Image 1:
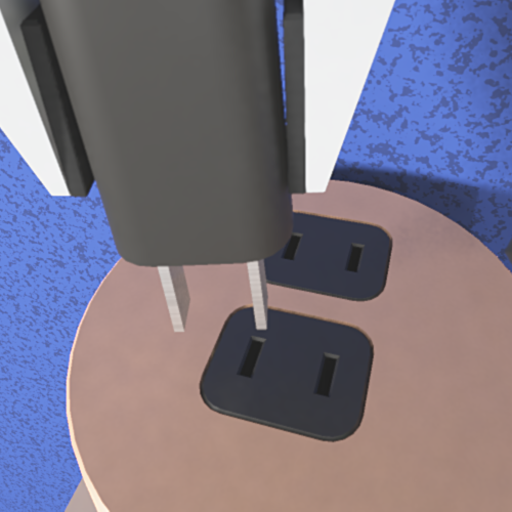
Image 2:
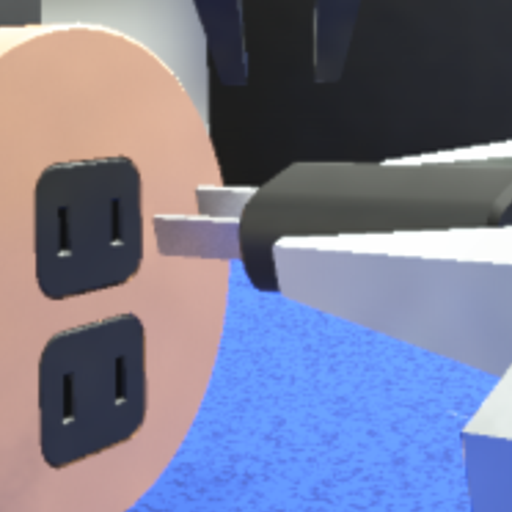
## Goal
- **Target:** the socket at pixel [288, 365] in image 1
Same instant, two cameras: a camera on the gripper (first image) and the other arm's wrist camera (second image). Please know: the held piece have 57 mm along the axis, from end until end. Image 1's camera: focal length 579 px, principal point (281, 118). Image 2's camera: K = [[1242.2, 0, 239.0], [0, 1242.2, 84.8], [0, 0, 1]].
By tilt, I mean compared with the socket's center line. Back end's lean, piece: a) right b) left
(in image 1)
b
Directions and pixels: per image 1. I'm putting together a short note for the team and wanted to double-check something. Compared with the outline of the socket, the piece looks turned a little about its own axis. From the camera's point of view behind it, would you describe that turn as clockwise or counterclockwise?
Counterclockwise
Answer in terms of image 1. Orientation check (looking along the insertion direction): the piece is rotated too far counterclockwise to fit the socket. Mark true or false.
True
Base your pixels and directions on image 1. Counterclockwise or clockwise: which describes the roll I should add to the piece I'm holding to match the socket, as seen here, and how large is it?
Clockwise, 15°.
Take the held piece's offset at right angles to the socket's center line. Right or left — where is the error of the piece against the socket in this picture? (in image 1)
Left
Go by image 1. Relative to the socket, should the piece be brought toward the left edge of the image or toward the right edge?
It should be brought toward the right edge.
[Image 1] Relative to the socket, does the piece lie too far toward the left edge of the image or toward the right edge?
It lies too far toward the left edge.
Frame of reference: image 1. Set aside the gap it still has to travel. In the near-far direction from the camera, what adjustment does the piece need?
Move it nearer the camera.
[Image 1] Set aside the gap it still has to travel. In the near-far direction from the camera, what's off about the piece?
It's too far from the camera.
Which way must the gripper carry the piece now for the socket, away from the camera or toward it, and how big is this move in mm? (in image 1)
Toward the camera, 3.8 mm.
